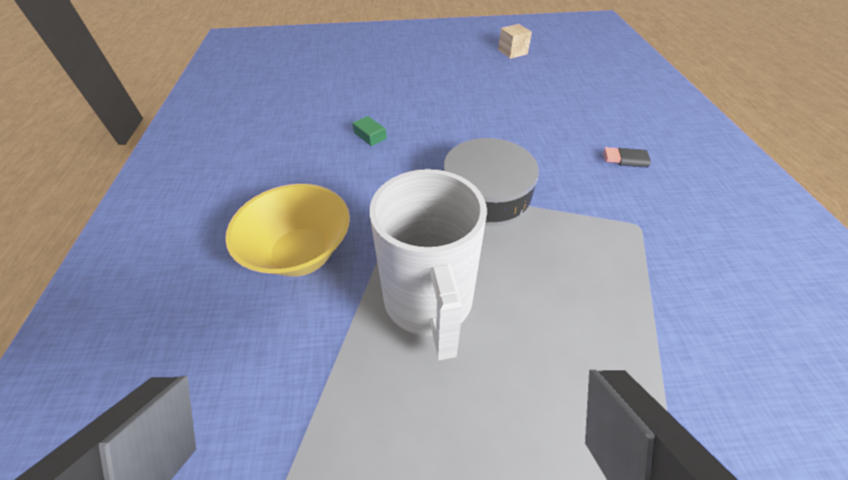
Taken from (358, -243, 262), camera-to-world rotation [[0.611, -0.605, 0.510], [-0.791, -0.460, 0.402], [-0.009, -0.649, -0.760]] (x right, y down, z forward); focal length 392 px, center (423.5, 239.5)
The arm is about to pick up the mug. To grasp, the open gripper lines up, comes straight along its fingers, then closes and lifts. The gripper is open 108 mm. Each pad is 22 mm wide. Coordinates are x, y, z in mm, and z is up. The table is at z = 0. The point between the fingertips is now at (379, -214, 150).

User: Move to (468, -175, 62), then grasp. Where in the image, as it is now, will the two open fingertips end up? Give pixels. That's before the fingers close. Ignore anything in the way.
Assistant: (360, 295) and (539, 292)

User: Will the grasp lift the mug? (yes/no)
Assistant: yes

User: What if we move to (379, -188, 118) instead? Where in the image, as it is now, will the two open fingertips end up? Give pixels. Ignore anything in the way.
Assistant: (193, 394) and (490, 389)
